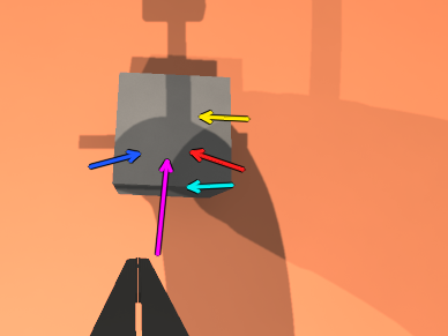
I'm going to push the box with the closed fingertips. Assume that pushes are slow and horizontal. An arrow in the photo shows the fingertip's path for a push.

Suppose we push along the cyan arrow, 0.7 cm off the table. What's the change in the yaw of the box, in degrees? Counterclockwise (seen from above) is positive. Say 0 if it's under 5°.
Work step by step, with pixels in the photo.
The push goes from [232, 185] to [189, 187].
In the photo, it goes mostly left.
The center of mass is at [168, 141]. Projected to the push's height, it's at [165, 150].
The push's line passes below the center of mass.
Pushing left, below the center of mass, turns it clockwise.
Answer: -21
